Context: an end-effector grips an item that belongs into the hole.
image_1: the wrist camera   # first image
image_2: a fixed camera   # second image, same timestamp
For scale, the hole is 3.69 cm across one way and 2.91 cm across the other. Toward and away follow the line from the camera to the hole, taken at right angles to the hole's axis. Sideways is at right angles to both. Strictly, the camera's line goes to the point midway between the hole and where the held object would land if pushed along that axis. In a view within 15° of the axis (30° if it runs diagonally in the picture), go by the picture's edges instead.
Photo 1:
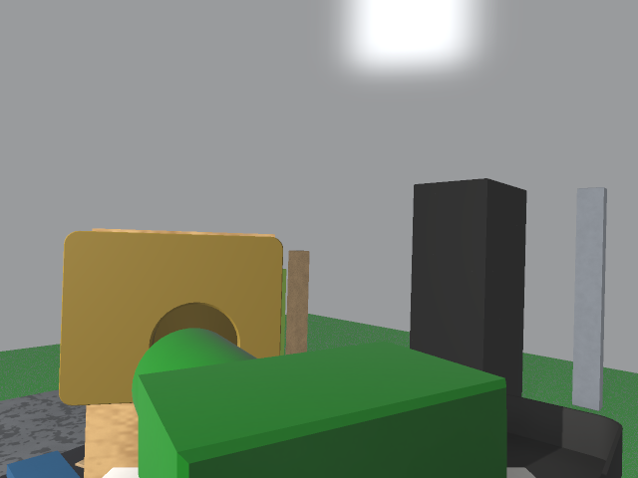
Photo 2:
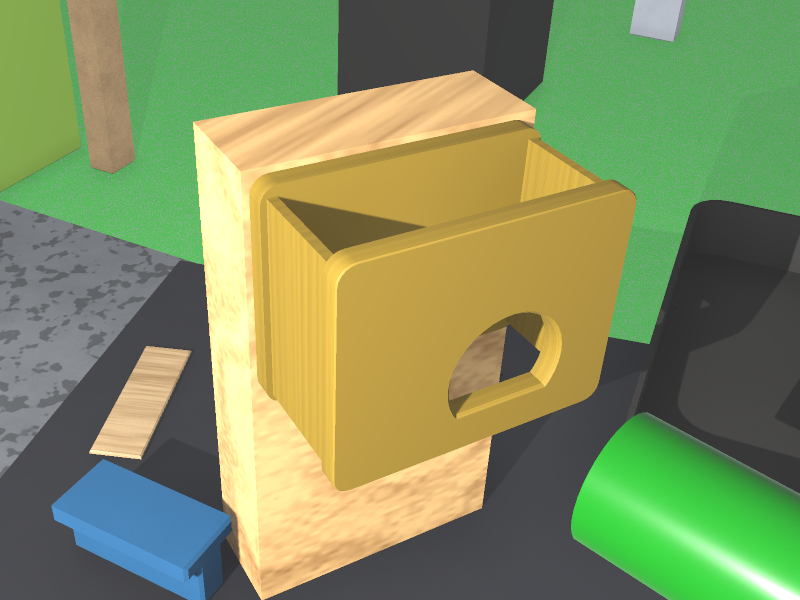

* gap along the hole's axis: 45.5 mm
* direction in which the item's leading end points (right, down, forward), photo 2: [-0.73, -0.40, 0.55]
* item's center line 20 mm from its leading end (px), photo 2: [686, 520]
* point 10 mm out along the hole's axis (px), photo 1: [194, 351]
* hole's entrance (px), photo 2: [506, 371]
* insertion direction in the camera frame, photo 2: [-0.50, -0.51, 0.70]
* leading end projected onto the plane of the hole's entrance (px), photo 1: [196, 349]
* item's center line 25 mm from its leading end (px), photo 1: [209, 404]
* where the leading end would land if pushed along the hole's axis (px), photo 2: [506, 374]

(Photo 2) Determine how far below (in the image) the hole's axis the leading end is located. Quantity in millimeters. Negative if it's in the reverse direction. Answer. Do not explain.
0.7

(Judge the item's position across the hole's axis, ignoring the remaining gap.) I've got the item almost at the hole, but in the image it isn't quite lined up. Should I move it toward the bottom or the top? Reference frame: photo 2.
top
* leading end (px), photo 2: [614, 477]
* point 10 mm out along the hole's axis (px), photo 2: [527, 391]

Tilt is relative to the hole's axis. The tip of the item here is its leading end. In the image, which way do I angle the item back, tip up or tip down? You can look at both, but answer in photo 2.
Tip up

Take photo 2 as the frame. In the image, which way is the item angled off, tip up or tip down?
Tip down

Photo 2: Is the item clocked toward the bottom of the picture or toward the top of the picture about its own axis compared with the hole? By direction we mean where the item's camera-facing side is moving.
down

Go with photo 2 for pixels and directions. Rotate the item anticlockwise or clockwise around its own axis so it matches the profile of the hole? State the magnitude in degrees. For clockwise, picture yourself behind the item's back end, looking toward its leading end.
2 degrees clockwise

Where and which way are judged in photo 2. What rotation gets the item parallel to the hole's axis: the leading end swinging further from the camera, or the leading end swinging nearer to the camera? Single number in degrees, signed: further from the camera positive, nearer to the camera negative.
10

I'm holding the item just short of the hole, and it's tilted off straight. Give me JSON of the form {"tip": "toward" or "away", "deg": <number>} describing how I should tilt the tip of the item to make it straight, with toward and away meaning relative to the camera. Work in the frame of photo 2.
{"tip": "away", "deg": 10}
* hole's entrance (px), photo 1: [195, 346]
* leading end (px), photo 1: [189, 381]
